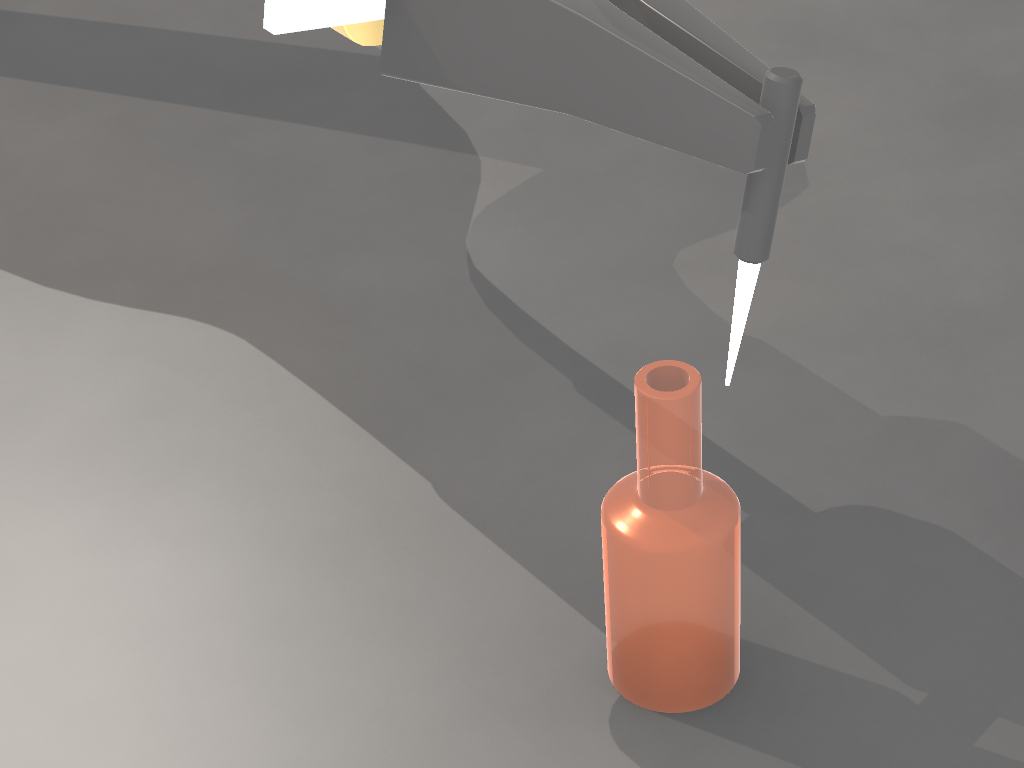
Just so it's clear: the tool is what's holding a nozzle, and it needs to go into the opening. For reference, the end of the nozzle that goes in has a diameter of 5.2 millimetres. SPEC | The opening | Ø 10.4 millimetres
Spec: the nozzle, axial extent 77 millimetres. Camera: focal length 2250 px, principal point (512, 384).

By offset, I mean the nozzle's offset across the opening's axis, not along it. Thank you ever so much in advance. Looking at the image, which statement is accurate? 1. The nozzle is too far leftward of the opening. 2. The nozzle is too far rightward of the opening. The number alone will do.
2

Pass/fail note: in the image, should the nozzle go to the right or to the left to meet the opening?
To the left

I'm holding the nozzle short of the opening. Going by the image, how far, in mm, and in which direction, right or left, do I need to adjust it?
13.8 mm, left

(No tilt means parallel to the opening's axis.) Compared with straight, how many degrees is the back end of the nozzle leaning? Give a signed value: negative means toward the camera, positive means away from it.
+8°

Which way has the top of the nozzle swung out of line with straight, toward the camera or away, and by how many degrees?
Away from the camera, 8°

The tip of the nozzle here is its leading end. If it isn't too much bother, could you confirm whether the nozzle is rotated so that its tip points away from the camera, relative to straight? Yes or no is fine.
No

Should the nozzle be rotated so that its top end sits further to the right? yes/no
no

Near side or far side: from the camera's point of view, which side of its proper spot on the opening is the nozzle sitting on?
Near side

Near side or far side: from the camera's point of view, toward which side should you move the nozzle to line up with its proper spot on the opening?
Far side
